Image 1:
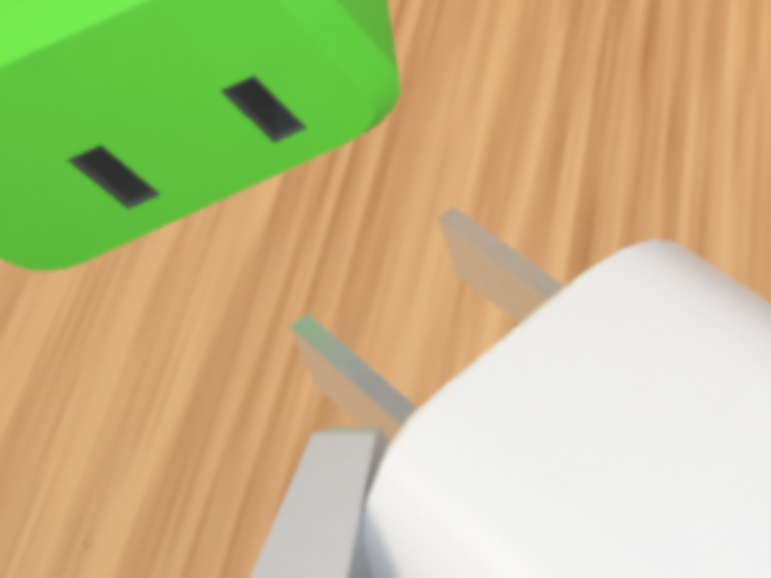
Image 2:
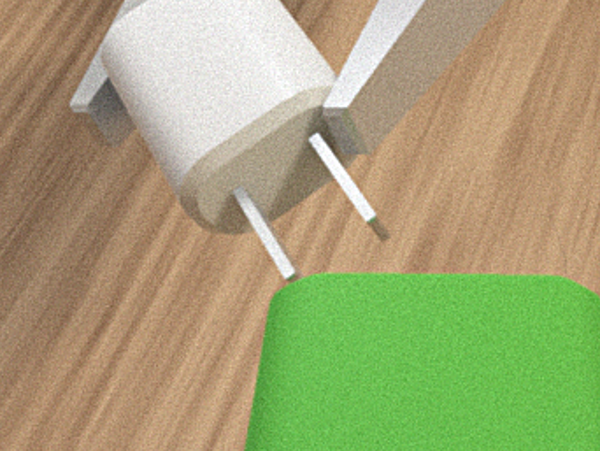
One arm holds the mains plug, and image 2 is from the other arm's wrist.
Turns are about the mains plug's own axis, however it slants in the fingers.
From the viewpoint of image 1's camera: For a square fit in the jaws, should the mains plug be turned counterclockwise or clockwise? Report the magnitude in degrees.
Clockwise, 9°
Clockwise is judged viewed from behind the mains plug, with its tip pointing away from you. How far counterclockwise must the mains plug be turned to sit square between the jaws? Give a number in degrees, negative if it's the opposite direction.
-9
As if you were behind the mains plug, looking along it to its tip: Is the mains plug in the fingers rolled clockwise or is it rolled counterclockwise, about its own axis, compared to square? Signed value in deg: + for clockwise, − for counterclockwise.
-9
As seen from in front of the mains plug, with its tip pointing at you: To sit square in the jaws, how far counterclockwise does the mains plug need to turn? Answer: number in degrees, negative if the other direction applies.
+9
